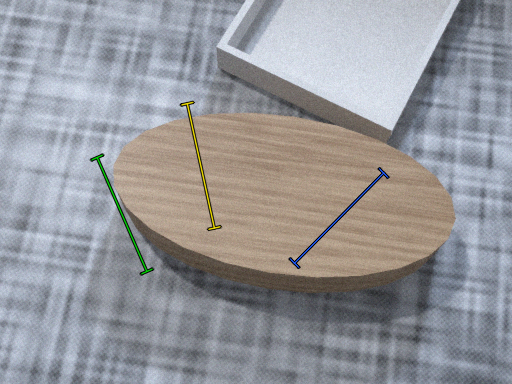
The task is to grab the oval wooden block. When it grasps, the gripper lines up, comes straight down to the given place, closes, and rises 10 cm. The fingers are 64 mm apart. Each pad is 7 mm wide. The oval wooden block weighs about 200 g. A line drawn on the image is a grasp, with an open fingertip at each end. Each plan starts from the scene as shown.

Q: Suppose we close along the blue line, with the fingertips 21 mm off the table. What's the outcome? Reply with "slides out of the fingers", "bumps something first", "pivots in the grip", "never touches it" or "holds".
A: bumps something first

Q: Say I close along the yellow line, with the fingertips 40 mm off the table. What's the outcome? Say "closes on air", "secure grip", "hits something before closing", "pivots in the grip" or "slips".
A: closes on air

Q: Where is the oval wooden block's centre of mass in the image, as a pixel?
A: (281, 203)
